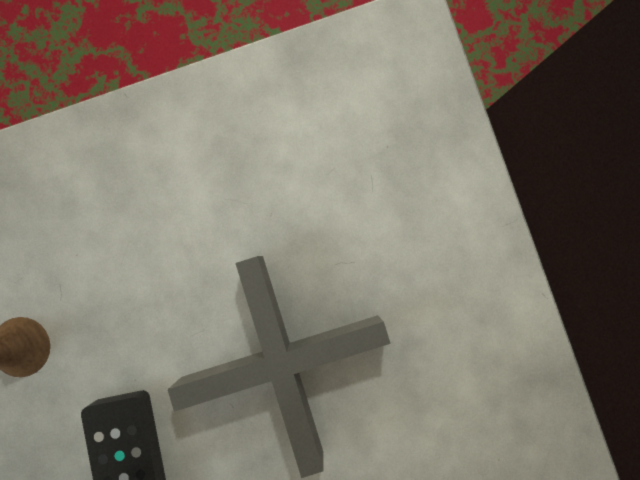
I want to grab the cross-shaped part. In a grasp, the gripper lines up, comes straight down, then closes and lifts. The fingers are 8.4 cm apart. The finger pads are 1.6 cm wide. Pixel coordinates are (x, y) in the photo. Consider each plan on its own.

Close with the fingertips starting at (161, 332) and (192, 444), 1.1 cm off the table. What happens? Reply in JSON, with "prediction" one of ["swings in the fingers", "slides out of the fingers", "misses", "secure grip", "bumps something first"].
{"prediction": "secure grip"}

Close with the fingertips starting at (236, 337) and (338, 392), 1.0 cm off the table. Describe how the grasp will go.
It's held firmly, and lifts cleanly.

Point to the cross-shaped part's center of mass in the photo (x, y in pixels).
(281, 361)

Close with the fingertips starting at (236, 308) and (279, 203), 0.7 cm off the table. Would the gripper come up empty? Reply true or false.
true

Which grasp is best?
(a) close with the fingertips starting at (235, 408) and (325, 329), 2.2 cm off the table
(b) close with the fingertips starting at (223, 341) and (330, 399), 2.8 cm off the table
(b)

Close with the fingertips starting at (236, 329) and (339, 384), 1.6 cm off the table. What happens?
It's held firmly, and lifts cleanly.

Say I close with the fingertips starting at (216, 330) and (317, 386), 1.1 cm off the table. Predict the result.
It's held firmly, and lifts cleanly.

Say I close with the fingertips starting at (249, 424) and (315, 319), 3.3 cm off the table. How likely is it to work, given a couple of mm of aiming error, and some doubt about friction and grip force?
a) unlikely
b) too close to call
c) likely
b

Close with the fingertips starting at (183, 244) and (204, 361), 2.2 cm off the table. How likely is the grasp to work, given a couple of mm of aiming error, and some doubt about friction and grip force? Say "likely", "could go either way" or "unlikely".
unlikely

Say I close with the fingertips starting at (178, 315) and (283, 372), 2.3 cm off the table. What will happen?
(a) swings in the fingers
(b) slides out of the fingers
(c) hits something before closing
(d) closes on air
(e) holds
c
